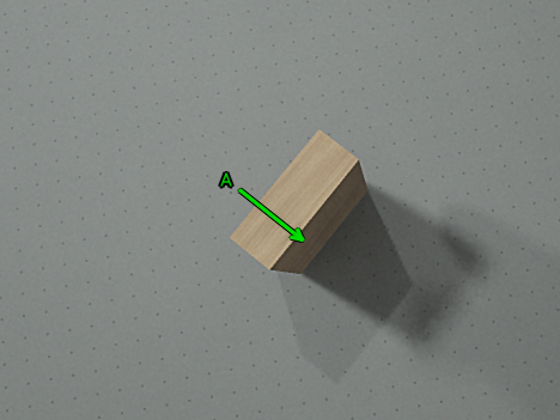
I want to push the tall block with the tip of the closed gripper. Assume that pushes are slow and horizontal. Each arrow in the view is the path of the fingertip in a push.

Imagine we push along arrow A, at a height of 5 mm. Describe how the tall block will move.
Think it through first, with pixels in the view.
The push goes from [240, 190] to [302, 239].
In the view, it goes mostly right.
The center of mass is at [308, 210]. Projected to the push's height, it's at [318, 218].
The push's line passes below the center of mass.
Pushing right, below the center of mass, turns it counterclockwise.
Answer: It slides, and turns counterclockwise by about 15° (seen from above).
